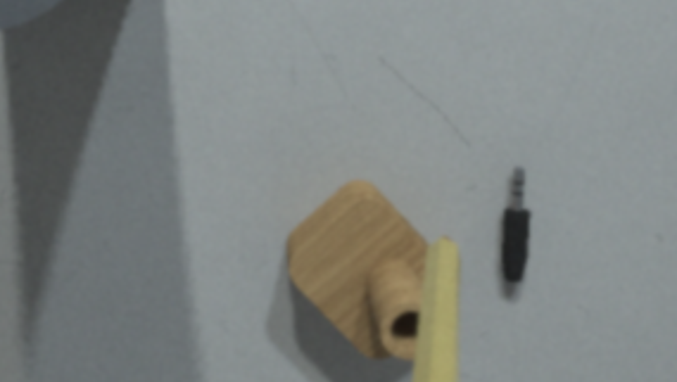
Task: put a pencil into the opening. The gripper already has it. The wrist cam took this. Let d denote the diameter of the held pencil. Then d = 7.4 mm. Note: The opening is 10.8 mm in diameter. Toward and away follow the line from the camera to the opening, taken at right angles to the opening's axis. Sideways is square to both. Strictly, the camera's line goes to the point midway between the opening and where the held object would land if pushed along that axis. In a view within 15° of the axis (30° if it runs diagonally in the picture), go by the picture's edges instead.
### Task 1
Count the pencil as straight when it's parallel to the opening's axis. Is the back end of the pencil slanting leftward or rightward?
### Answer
It slants leftward.
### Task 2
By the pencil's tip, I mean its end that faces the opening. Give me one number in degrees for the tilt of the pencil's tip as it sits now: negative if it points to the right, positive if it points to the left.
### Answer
-11°
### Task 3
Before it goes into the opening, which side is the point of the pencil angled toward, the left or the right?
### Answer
It's angled toward the right.
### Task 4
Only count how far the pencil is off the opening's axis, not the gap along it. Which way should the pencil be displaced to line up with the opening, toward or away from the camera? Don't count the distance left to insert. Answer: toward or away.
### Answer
away
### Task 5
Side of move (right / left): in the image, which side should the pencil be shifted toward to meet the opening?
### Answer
Left
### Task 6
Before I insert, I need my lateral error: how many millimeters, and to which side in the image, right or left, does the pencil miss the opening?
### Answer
17.6 mm, right
